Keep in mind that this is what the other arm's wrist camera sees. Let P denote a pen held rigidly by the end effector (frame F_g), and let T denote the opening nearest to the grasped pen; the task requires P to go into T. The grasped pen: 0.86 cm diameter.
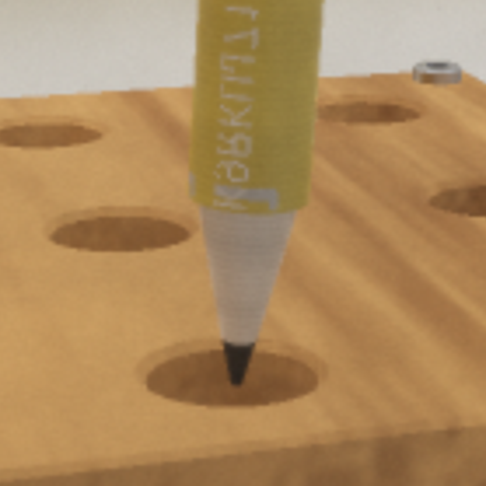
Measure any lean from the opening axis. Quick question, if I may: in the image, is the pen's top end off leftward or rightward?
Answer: It is off 3° rightward.
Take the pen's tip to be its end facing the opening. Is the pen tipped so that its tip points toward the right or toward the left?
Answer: Its tip points toward the left.
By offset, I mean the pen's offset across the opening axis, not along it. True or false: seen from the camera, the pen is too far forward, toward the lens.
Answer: True
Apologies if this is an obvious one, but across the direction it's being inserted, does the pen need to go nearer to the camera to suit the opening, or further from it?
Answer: further
